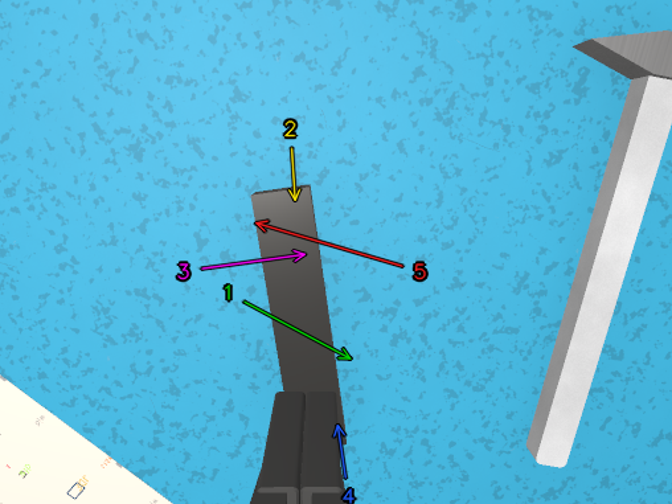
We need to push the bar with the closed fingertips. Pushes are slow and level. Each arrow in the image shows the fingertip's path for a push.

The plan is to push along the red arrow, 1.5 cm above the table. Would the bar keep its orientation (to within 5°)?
No.
